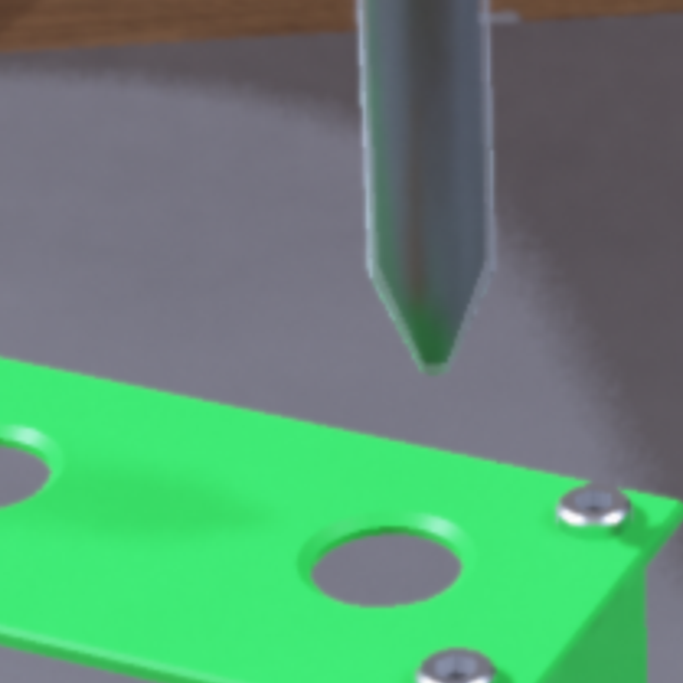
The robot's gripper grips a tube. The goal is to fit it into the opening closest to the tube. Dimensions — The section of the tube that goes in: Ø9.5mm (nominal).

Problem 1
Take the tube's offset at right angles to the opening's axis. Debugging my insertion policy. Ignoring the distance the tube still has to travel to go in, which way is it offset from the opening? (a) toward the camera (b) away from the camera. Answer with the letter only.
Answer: b
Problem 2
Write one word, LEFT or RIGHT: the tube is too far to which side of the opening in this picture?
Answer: RIGHT
